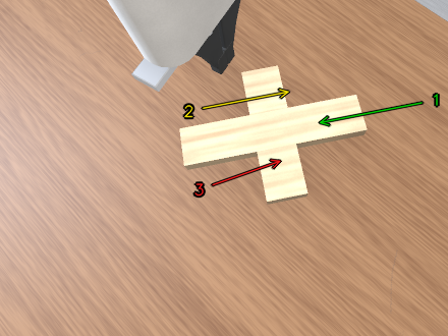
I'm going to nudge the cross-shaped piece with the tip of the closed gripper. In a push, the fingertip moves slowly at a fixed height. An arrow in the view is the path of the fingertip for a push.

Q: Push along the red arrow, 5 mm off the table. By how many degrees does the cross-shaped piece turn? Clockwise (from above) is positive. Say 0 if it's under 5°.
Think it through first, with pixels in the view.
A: The push goes from [212, 185] to [279, 161].
In the view, it goes mostly right.
The center of mass is at [272, 131].
The push's line passes below the center of mass.
Pushing right, below the center of mass, turns it counterclockwise.
Answer: -19
